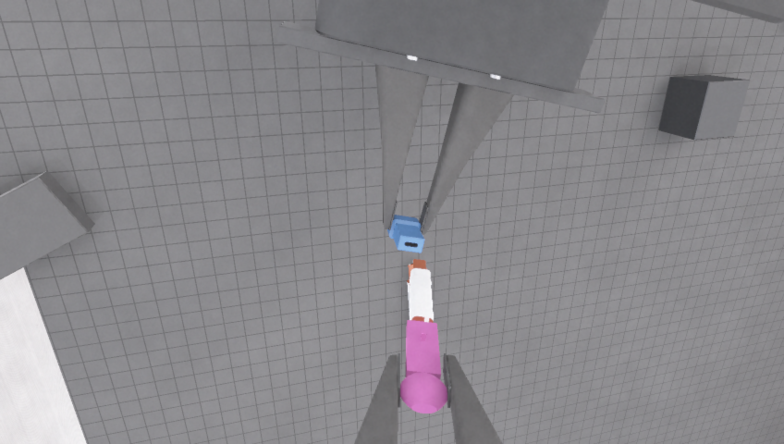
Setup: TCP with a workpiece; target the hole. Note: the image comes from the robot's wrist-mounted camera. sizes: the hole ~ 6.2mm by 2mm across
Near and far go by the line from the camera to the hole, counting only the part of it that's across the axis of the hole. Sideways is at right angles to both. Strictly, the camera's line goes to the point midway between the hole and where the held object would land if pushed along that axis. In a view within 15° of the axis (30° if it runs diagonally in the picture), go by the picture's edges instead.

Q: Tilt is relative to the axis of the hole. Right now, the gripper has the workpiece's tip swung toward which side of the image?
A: Right
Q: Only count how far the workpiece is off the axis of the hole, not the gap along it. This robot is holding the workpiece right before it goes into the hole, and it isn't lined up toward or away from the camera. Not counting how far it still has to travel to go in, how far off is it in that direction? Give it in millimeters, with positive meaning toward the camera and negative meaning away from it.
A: -2.6 mm
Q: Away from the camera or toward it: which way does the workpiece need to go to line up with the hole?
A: toward
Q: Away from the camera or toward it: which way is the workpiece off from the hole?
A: away
